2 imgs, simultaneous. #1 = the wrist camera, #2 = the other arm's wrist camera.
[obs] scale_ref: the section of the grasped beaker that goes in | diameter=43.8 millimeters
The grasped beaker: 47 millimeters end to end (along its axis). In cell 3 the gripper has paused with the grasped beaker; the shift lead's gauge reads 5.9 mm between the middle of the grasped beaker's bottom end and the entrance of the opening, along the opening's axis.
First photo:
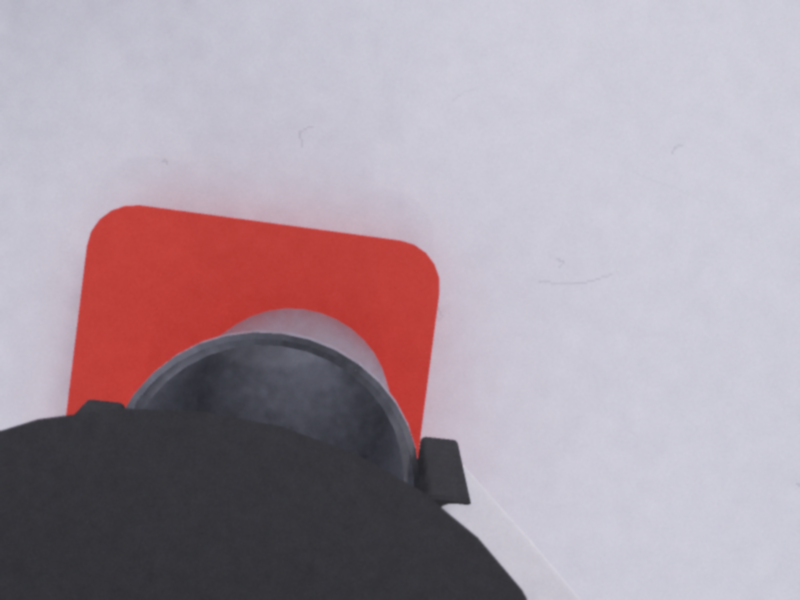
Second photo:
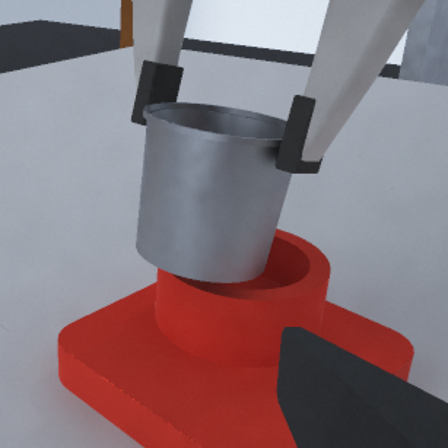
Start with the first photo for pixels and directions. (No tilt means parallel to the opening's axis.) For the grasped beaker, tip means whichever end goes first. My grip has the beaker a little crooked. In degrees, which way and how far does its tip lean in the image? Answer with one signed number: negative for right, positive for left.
-2°
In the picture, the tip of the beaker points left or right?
right
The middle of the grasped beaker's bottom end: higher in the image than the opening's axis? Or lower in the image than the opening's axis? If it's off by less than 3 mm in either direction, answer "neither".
Higher
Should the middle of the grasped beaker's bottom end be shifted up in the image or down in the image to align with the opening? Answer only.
Down
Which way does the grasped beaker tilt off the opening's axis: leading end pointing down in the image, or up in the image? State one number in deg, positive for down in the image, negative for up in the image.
-7
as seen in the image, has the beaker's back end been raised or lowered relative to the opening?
it's been lowered.
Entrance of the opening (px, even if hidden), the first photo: [264, 480]
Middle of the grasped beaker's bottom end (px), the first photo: [292, 404]
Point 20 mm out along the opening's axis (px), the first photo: [255, 505]
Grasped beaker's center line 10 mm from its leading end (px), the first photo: [287, 417]
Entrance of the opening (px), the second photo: [242, 256]
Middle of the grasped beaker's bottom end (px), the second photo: [199, 254]
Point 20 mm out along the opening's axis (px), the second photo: [248, 205]
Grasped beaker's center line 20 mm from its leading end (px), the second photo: [209, 198]
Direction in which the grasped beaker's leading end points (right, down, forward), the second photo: [-0.12, 0.94, 0.33]
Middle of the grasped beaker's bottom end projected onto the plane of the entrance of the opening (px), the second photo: [198, 269]
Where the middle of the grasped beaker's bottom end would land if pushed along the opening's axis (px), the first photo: [293, 400]
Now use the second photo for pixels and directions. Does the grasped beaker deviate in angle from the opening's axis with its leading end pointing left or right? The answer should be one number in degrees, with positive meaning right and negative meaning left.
-5
